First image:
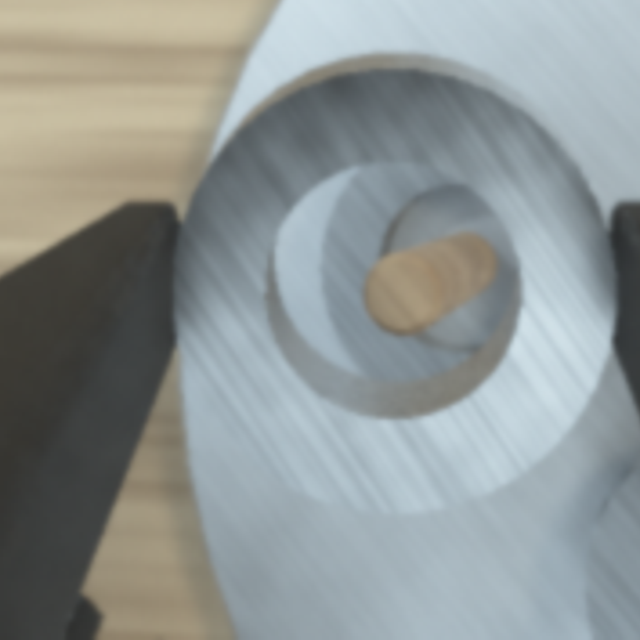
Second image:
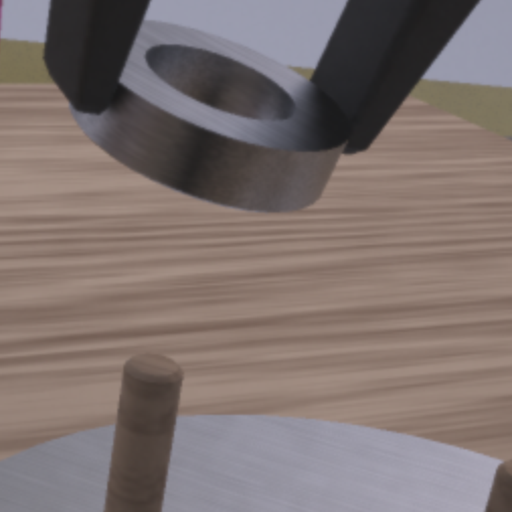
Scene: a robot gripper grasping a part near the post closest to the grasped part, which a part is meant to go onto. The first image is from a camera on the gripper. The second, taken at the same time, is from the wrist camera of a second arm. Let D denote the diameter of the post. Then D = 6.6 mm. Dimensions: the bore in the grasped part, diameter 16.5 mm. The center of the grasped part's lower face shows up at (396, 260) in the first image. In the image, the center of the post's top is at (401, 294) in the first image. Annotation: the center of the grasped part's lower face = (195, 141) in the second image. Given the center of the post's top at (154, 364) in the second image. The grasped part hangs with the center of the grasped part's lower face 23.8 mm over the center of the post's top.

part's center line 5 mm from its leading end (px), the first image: (394, 281)
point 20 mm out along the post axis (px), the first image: (355, 316)
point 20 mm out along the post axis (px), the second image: (180, 190)
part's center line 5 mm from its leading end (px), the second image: (213, 99)
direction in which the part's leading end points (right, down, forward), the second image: [-0.29, 0.80, 0.52]
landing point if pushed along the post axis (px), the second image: (164, 345)
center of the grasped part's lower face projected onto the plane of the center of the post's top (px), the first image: (443, 243)
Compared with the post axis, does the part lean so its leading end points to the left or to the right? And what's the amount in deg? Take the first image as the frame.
left, 7.7 degrees
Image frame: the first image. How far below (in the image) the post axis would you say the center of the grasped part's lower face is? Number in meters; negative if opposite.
-0.004
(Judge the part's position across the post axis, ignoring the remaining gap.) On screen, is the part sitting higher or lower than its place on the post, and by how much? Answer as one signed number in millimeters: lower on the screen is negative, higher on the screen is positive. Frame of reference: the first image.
+4 mm
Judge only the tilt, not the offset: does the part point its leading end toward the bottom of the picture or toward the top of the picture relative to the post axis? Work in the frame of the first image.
up
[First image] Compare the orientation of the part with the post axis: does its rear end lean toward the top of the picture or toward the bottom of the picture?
down
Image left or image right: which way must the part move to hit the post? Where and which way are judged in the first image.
Image left
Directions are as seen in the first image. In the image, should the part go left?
Yes
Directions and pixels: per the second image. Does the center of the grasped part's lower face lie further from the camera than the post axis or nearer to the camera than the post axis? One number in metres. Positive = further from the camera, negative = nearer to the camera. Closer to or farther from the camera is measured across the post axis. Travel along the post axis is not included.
0.005
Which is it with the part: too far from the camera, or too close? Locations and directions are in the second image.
Too far from the camera, 5 mm.
